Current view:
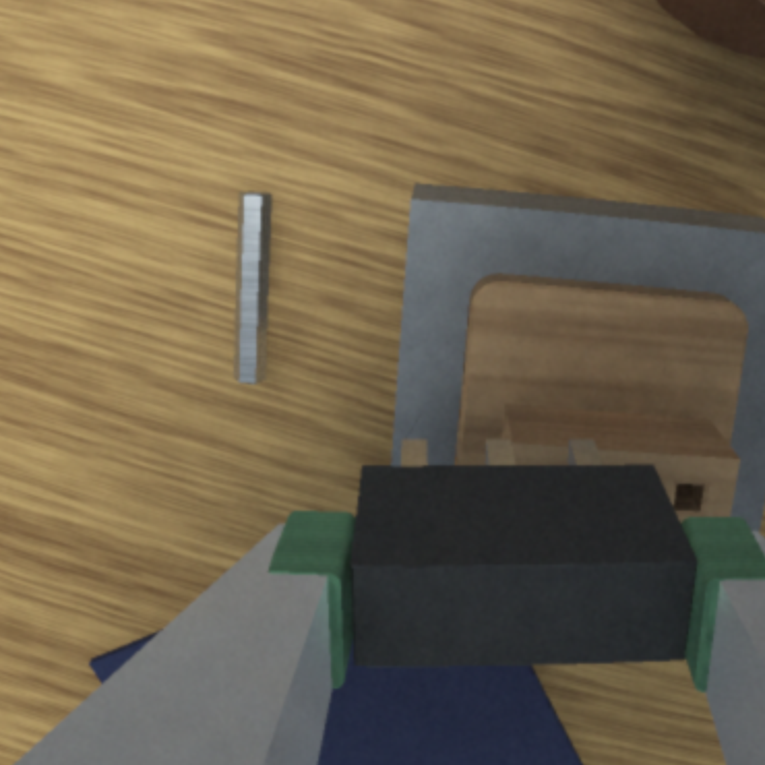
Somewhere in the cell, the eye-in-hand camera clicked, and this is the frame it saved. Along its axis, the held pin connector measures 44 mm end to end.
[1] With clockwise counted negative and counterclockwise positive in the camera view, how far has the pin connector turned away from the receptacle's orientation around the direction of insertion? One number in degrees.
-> +4°
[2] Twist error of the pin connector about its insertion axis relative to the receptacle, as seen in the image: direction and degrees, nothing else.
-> counterclockwise 4°
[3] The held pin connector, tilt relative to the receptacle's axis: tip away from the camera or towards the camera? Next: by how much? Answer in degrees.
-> Towards, 5 degrees
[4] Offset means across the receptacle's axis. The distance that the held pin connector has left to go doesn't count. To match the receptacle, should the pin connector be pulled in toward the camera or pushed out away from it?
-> Pushed out
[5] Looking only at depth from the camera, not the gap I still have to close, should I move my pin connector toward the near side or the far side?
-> Toward the far side.
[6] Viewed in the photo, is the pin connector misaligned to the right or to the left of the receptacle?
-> Left
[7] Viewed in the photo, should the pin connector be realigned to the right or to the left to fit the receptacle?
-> Right
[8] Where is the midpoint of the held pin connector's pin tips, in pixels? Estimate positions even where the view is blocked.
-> (498, 451)
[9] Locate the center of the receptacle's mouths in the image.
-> (622, 494)
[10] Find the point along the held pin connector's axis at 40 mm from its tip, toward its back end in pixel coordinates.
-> (521, 597)
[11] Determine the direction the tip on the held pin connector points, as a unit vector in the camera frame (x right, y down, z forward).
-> [-0.02, -0.35, 0.94]
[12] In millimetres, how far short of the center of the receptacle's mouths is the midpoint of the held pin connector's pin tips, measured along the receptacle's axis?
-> 25 mm
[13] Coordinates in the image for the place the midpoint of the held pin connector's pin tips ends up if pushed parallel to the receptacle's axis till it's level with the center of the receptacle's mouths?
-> (490, 400)
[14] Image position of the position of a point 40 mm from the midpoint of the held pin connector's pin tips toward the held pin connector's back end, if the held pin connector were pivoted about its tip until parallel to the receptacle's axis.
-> (516, 571)
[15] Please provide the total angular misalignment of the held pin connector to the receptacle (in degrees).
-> 5 degrees
